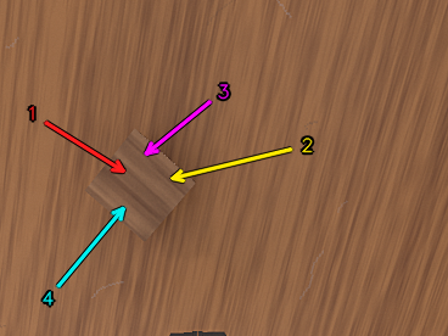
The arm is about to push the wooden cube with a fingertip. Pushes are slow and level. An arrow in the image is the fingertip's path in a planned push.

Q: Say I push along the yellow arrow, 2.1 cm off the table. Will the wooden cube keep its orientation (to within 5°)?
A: No
